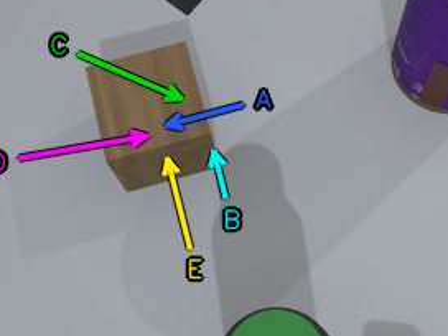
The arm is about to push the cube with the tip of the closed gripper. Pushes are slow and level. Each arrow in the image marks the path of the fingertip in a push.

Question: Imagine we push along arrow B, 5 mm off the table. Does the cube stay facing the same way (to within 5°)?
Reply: No.

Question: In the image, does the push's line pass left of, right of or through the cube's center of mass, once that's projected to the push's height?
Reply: Right of it

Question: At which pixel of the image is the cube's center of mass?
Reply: [155, 119]

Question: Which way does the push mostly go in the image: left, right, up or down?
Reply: up
